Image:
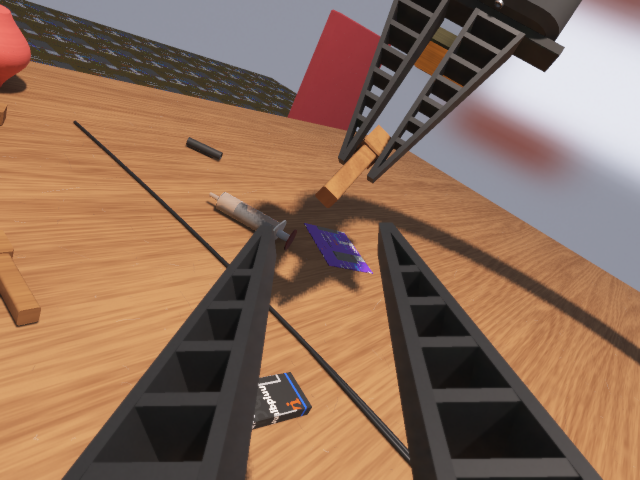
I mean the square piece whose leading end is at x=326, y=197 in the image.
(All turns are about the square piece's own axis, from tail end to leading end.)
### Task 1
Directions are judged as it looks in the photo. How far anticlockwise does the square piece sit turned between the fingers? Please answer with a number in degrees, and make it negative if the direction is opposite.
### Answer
-17

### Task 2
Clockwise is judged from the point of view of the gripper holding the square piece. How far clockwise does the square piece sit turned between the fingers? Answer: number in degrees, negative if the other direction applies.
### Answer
-17

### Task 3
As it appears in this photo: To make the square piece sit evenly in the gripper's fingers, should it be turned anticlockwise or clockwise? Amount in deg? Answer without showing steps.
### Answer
anticlockwise, 17 degrees
